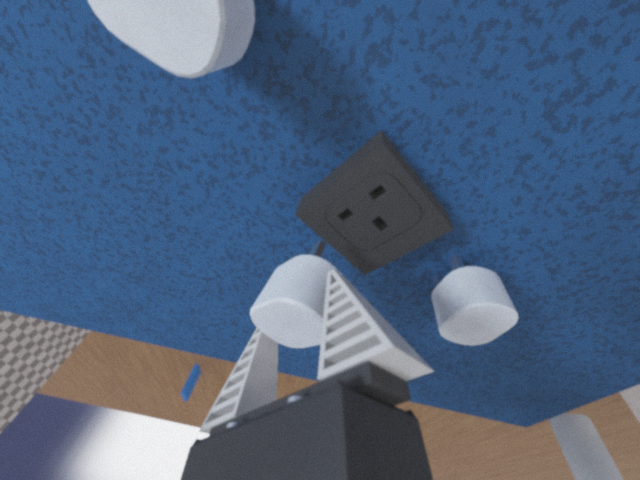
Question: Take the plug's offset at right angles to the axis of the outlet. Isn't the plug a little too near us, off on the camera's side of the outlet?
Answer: No
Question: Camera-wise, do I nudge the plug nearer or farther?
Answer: nearer
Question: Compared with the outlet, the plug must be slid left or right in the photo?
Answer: Right
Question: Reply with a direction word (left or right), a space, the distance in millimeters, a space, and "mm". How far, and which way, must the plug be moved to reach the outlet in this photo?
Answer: right 27.3 mm
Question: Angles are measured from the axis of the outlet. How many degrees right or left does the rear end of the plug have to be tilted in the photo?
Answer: 11° right.
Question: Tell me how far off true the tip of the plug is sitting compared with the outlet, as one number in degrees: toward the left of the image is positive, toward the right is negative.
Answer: -11°
